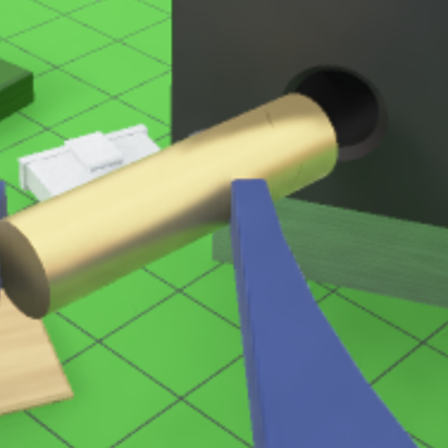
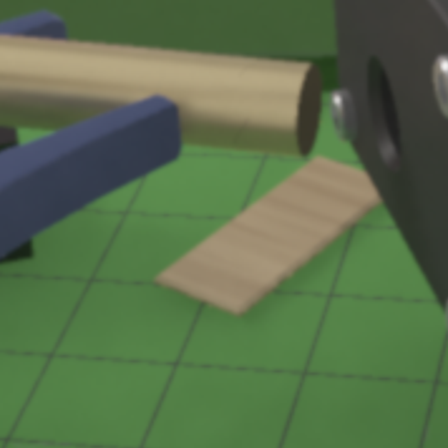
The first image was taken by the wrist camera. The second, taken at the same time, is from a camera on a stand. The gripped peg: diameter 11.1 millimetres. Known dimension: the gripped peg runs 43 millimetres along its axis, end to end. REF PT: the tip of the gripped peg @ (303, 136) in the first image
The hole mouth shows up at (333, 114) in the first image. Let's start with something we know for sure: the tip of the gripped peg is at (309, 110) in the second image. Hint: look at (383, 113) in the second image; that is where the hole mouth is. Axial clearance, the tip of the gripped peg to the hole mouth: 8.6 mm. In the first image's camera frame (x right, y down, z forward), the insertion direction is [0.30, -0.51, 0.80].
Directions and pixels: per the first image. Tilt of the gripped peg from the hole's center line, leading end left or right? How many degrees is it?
right, 30°
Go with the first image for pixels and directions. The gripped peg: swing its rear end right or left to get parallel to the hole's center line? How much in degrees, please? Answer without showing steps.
right, 30°
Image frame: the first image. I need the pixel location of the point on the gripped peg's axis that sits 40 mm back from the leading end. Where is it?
(39, 260)
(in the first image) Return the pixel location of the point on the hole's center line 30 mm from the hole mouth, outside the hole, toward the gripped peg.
(276, 245)
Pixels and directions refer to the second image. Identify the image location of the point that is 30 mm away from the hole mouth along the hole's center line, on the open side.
(137, 161)
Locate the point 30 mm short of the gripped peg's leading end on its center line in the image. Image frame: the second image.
(76, 87)
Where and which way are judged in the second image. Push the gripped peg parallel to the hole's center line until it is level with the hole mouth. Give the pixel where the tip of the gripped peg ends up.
(378, 97)
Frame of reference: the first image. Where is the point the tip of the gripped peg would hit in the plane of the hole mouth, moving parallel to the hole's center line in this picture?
(318, 103)
